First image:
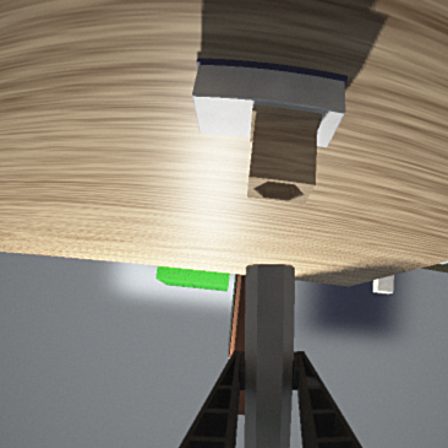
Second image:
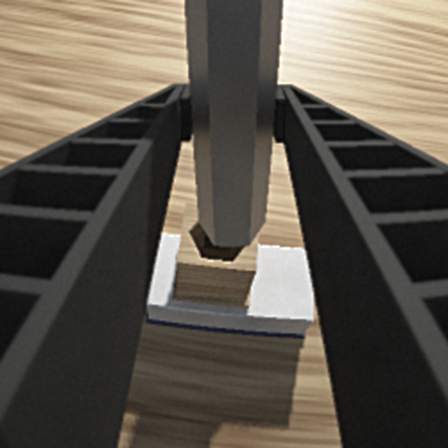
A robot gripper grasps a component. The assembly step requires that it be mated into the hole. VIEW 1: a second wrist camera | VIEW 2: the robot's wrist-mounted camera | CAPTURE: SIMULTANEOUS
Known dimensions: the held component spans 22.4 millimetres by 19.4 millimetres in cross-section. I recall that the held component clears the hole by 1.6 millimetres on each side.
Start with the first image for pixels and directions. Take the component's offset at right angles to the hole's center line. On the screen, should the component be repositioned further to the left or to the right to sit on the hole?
It should be repositioned further to the right.

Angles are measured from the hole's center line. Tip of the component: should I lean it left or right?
Right.

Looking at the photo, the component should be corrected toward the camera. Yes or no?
No

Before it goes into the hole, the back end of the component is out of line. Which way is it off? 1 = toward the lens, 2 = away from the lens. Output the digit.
2
